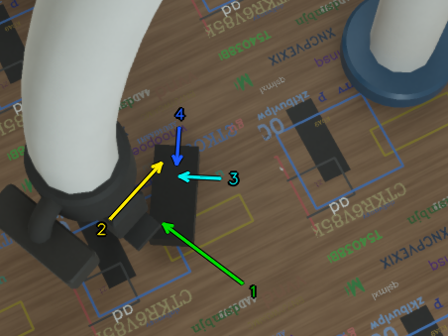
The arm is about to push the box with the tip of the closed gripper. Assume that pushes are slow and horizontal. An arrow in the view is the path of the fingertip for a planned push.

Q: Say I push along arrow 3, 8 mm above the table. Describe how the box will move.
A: It slides, and turns counterclockwise by about 35° (seen from above).
